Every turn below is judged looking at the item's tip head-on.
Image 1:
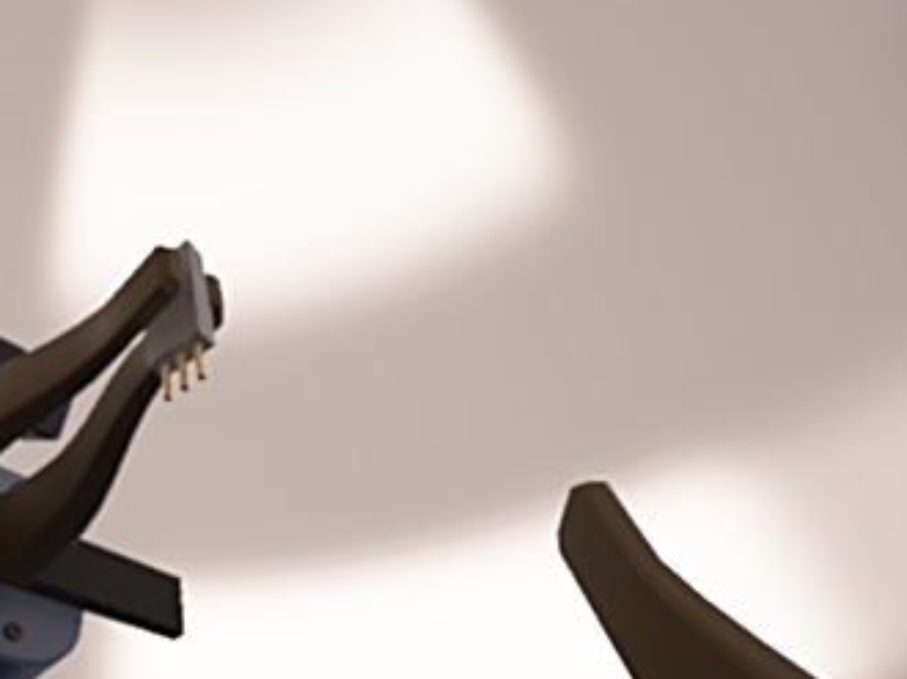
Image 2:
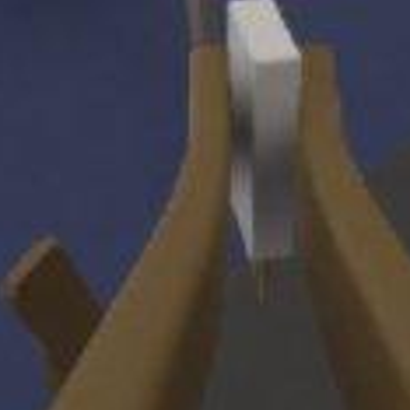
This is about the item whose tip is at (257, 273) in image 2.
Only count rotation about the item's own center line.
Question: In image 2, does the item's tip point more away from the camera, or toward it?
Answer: Away

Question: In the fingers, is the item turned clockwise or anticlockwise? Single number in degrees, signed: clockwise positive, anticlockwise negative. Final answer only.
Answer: 11.9
